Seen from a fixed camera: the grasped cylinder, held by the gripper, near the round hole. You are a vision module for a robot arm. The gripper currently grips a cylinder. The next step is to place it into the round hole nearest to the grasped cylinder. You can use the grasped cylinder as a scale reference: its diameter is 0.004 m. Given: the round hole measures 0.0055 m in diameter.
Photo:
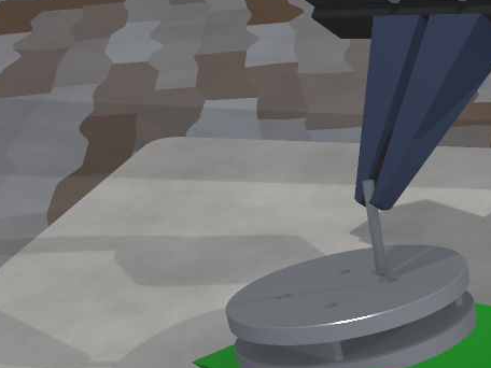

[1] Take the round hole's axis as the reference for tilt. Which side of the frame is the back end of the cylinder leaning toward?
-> Right
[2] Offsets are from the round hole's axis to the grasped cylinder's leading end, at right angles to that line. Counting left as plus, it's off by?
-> 2.4 mm
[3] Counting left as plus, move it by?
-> -2.4 mm
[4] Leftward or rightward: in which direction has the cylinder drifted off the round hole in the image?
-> Leftward
